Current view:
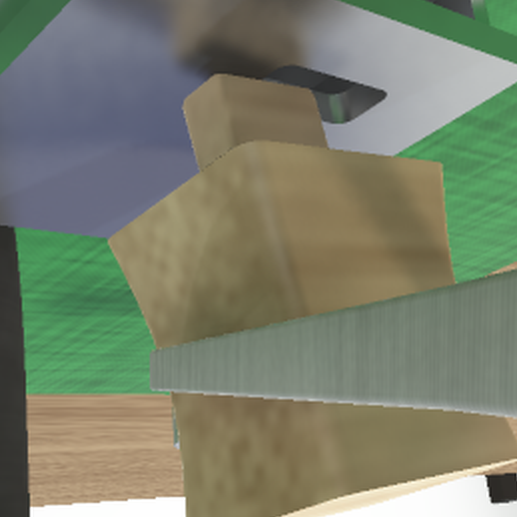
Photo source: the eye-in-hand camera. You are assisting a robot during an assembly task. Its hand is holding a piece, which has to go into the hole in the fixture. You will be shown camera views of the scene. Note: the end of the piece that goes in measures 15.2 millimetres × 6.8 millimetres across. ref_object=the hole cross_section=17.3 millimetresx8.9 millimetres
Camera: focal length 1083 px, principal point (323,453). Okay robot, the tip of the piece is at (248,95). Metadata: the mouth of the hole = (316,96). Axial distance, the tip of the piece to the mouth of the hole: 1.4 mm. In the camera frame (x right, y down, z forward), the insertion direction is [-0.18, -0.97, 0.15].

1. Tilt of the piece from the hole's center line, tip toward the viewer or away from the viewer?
toward
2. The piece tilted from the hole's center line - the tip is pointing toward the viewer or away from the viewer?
toward
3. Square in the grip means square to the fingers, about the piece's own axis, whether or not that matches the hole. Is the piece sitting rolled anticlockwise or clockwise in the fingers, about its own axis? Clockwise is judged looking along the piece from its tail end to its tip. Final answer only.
clockwise
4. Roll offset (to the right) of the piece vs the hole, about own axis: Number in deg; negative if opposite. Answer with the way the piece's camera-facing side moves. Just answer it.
1
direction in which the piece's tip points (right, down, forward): [-0.26, -0.96, 0.10]
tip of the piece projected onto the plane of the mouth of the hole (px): (246,83)
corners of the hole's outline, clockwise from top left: (235,99), (285,61), (393,93), (343,126)
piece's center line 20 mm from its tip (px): (294,264)
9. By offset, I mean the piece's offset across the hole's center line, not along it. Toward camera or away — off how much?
6.2 mm toward the camera.
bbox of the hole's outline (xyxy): [235, 61, 393, 126]
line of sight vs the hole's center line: 64°
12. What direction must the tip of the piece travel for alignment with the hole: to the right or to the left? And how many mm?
right, 7.6 mm
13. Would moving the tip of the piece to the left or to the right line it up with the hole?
right
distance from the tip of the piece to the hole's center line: 9.9 mm
